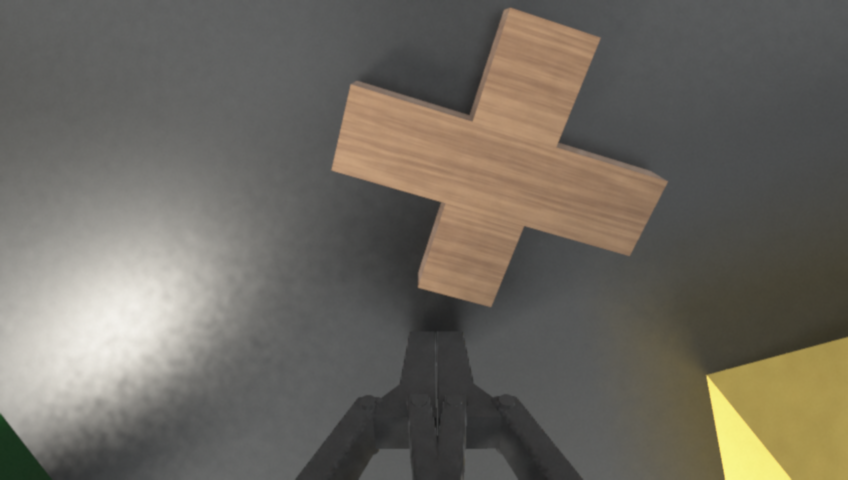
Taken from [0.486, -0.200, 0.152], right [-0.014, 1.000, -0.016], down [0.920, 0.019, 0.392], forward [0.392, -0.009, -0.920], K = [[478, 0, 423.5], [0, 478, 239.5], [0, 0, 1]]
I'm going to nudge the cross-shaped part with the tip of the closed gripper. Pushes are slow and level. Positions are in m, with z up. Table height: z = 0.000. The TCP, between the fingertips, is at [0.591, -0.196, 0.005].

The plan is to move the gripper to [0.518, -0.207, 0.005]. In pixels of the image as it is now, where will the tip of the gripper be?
[406, 147]

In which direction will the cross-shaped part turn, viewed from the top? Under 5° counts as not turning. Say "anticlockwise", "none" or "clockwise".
clockwise

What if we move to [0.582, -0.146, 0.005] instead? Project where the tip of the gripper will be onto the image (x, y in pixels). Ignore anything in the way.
[575, 326]

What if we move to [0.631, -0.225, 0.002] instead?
[362, 422]

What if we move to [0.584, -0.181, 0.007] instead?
[478, 333]

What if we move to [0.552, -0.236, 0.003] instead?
[323, 245]
